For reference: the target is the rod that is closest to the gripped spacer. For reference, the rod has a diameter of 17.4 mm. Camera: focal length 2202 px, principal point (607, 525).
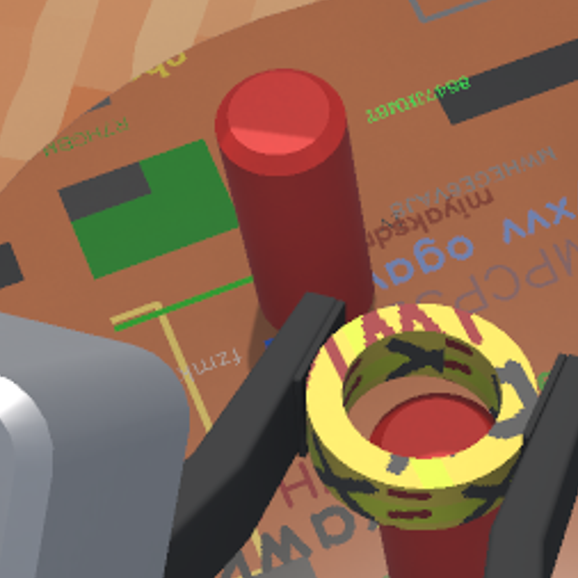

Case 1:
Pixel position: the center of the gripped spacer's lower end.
(420, 437)

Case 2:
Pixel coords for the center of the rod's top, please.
(436, 447)

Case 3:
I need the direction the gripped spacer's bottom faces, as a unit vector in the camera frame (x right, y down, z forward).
[-0.09, 0.55, 0.83]

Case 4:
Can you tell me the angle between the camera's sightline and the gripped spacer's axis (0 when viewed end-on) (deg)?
35.8

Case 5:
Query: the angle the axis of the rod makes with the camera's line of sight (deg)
28.0

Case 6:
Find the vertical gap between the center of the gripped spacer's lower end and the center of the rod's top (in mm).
3.1

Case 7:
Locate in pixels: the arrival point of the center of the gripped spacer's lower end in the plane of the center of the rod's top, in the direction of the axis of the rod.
(422, 449)

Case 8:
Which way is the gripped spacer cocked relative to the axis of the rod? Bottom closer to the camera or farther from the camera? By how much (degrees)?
7.1 degrees closer

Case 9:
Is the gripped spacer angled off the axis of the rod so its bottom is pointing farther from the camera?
No

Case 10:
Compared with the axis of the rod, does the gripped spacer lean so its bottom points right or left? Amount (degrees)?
6.2 degrees left

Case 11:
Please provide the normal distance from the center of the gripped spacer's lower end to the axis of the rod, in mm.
1.7
